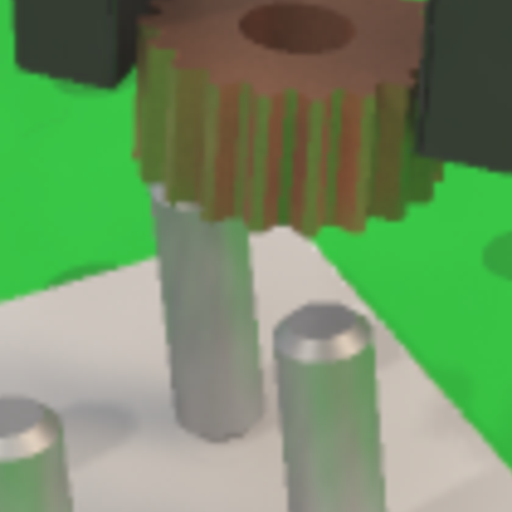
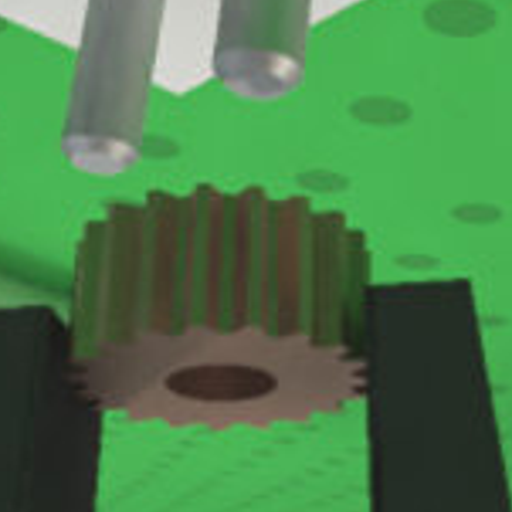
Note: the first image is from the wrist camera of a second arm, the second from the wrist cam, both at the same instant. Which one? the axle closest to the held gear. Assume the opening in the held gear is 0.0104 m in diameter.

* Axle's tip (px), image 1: (321, 320)
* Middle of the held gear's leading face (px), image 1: (289, 161)
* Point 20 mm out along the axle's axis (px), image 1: (305, 134)
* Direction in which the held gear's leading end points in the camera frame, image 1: [-0.10, 0.86, 0.51]
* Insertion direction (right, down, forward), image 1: [0.03, 0.83, 0.56]
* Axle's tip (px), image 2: (256, 84)
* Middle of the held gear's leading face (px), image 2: (226, 254)
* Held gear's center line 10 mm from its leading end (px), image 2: (223, 350)
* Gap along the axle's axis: 18 mm
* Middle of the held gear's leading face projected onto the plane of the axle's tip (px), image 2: (247, 91)
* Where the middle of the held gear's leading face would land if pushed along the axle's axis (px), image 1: (303, 328)
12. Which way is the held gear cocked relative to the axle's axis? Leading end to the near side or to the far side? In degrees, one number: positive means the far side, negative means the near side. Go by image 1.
-3
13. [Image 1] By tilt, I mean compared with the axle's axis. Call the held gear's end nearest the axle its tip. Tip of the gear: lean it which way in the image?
Right
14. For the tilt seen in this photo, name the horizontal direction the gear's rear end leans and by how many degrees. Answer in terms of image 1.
Right, 8°
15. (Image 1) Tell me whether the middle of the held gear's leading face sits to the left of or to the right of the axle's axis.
Left
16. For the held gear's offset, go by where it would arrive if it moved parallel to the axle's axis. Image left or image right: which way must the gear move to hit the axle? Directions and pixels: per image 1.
Image right
